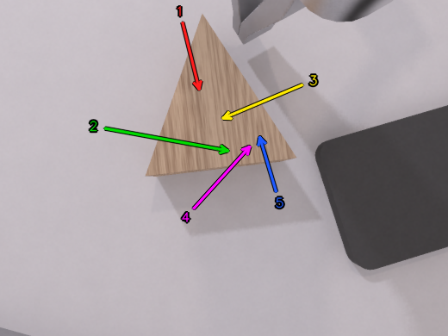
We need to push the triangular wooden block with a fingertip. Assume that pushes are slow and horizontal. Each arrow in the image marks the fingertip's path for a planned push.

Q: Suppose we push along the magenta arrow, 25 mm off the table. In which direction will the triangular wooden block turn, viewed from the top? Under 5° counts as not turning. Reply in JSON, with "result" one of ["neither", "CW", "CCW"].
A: {"result": "CCW"}
